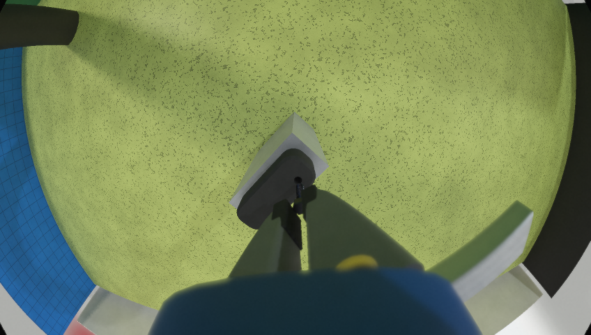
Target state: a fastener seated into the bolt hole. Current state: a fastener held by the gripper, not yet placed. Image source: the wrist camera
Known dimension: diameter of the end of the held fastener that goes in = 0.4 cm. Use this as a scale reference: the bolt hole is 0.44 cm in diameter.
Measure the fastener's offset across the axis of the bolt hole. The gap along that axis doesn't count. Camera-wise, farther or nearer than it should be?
Farther
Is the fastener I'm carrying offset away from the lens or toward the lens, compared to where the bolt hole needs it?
It's offset away from the lens.
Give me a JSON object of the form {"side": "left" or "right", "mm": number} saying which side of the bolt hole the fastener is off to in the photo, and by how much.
{"side": "right", "mm": 1.0}
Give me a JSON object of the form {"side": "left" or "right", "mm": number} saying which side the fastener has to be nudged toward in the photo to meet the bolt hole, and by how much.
{"side": "left", "mm": 1.0}
